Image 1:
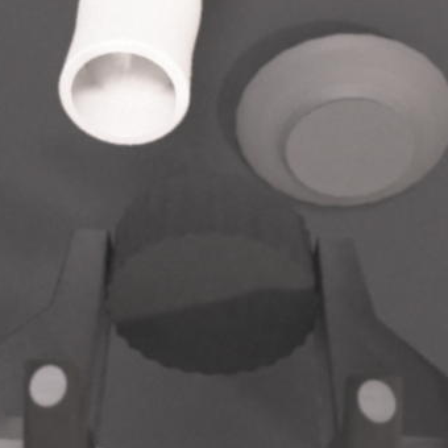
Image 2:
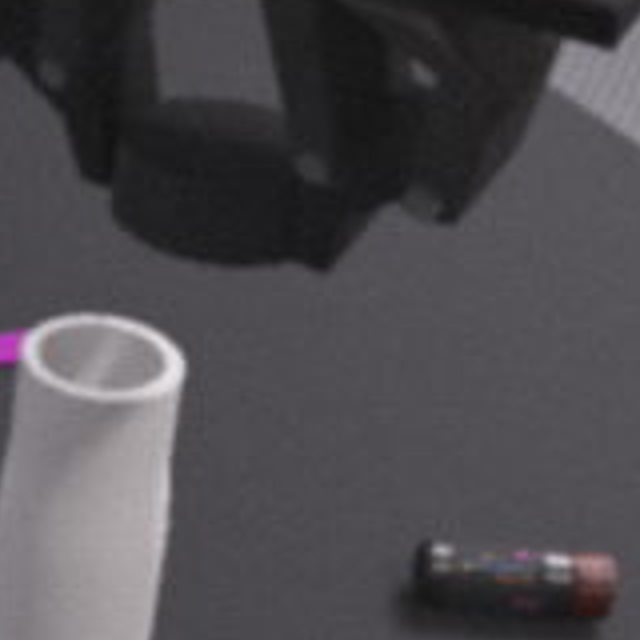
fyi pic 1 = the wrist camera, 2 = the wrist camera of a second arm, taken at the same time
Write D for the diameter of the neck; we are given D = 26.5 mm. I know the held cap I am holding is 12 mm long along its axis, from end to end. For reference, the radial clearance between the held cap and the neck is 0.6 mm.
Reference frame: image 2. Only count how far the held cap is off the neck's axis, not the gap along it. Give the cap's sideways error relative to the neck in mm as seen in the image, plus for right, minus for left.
+14 mm
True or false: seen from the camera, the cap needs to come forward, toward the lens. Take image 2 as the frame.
False
